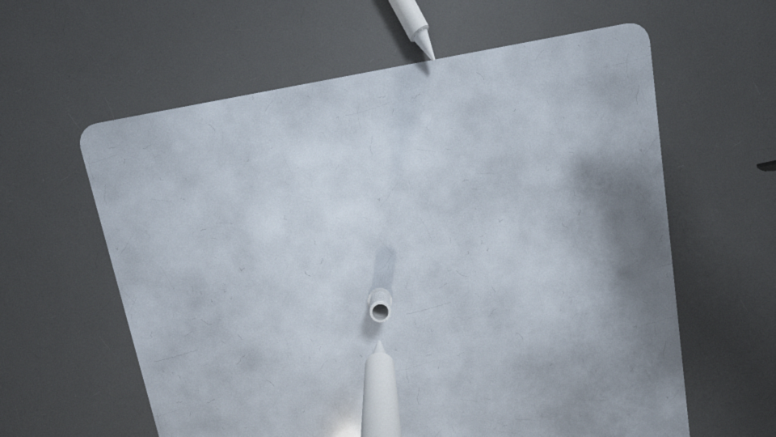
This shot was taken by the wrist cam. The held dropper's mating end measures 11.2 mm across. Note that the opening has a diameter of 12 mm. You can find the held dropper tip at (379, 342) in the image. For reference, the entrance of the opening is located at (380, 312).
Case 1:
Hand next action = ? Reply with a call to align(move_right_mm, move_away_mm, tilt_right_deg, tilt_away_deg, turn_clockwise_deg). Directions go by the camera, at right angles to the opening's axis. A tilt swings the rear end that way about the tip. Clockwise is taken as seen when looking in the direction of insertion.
align(1.5, -2.9, 0, -4, 0)
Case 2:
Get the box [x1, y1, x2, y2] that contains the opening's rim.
[372, 304, 388, 320]
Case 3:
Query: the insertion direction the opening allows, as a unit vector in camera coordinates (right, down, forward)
[-0.02, -0.08, 1.00]
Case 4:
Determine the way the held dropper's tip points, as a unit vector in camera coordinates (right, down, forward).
[-0.01, -0.14, 0.99]
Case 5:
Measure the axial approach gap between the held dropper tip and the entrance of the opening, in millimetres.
36
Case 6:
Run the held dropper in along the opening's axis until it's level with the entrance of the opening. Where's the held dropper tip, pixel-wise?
(378, 316)
